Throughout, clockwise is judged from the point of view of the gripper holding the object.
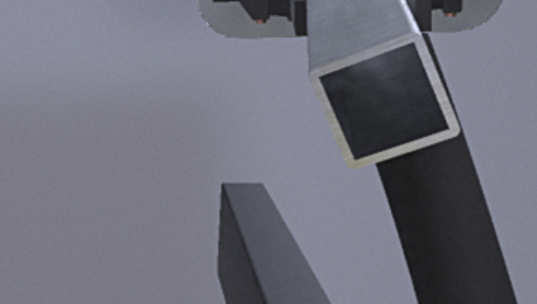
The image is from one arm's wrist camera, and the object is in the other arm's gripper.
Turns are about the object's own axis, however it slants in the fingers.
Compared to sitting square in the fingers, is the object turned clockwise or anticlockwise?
Clockwise
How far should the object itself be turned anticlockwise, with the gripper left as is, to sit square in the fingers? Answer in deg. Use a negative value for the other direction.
+20
